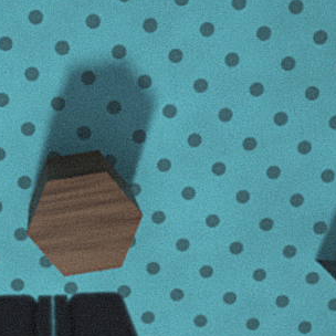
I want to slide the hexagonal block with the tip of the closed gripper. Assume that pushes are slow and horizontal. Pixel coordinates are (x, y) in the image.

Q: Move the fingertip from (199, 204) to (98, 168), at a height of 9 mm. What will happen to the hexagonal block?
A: It slides, and turns counterclockwise by about 50° (seen from above).
